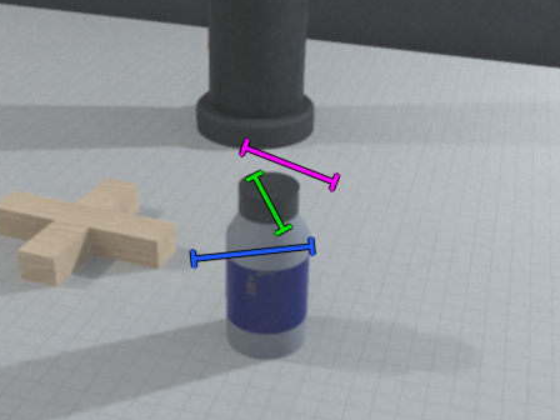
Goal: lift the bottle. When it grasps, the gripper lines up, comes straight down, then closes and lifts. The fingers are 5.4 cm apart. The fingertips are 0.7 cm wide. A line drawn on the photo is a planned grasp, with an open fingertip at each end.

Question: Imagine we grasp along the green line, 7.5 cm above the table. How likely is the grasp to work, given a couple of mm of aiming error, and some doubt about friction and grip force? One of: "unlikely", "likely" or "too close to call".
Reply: likely
